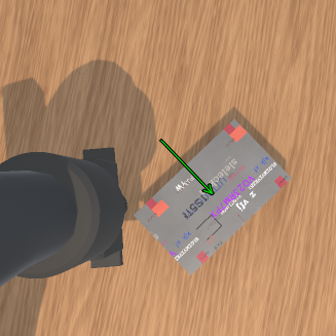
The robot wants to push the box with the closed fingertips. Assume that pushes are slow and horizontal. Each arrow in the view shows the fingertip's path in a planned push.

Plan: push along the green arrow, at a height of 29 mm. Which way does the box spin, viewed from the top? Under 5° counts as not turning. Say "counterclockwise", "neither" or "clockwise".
neither
